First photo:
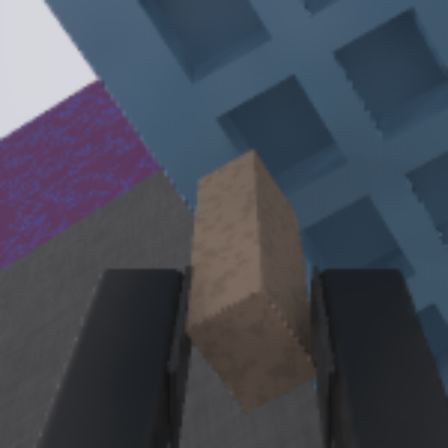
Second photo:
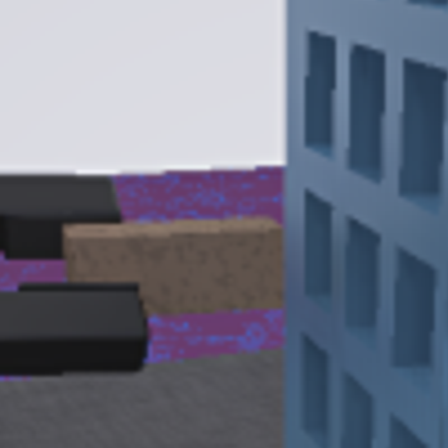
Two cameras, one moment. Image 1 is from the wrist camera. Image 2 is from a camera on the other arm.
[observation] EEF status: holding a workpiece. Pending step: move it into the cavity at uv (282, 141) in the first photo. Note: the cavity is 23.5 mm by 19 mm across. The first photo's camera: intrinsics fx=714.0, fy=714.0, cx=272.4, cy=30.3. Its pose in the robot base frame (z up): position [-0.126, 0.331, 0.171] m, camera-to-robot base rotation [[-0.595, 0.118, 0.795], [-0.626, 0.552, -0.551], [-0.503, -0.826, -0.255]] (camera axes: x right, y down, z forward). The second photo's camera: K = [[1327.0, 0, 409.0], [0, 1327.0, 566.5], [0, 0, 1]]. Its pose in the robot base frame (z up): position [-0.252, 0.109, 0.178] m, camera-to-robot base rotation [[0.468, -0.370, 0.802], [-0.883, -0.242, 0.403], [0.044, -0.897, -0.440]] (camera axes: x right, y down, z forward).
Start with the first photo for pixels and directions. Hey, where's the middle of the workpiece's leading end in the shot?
(247, 196)

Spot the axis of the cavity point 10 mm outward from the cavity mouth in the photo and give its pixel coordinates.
(286, 162)

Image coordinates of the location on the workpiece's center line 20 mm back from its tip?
(250, 252)

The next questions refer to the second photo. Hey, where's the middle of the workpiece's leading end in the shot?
(277, 261)

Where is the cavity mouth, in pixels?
(317, 251)

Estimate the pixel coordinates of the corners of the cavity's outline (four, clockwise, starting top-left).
(304, 187), (332, 205), (330, 316), (303, 294)

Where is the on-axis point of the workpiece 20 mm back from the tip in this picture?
(188, 266)

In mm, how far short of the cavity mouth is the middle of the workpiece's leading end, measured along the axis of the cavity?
6 mm

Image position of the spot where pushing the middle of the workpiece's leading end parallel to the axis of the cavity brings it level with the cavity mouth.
(301, 260)

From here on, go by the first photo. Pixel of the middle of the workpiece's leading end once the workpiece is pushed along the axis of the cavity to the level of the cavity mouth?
(247, 183)

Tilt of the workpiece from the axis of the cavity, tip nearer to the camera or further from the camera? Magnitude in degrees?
0°

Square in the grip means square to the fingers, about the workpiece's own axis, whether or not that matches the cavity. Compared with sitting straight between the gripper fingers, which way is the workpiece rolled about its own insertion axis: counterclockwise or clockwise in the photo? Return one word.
counterclockwise

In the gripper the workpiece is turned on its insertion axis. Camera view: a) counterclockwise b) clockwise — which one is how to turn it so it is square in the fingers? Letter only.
b

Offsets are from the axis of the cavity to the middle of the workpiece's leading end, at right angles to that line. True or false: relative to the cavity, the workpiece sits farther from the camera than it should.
True

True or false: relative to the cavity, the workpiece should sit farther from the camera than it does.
False

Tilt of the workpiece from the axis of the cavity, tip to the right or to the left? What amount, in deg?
0°

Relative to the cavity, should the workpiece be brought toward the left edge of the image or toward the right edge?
It should be brought toward the right edge.
